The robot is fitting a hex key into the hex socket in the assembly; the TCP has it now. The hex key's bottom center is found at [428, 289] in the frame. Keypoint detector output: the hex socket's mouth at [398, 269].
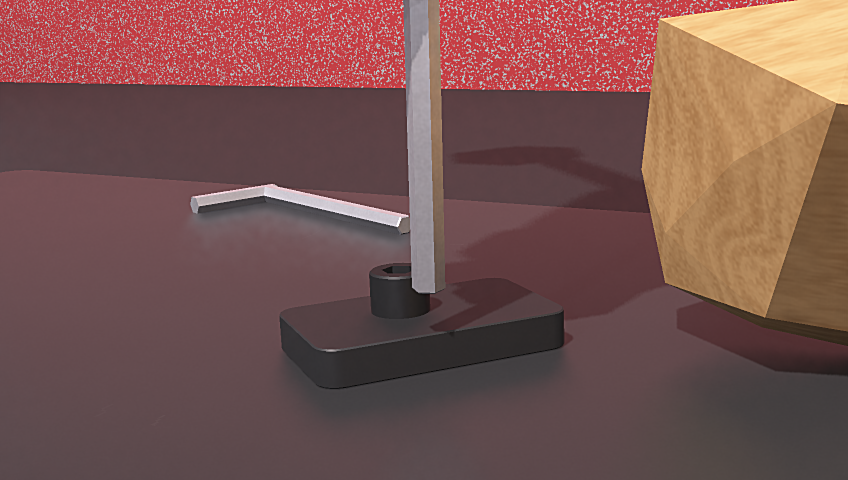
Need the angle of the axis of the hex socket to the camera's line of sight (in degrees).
76°
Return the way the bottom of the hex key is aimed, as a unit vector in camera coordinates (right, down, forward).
[0.03, 0.96, 0.29]
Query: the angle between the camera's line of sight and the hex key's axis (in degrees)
70°
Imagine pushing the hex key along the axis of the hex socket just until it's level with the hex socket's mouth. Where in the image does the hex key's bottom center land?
[428, 291]
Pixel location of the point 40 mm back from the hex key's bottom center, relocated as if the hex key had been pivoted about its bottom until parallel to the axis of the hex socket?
[419, 69]
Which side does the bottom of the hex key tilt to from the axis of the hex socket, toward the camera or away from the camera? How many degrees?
away, 4°
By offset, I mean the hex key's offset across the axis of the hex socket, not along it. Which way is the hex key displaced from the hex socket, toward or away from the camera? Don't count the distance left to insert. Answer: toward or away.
toward
